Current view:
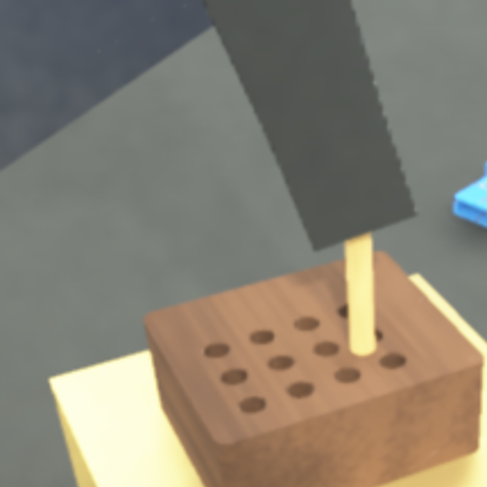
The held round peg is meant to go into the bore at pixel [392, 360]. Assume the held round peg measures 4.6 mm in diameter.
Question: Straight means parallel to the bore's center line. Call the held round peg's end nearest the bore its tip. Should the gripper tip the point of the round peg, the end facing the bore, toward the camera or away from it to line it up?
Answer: Away from it
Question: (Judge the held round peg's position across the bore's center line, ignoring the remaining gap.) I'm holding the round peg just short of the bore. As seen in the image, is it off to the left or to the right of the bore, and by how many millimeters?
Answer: To the left, 6 mm
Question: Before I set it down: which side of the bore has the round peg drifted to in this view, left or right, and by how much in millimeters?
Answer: Left, 6 millimeters
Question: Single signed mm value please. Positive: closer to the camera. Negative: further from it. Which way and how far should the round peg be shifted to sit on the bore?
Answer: 3
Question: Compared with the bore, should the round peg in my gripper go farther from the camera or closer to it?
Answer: It should go closer to the camera.
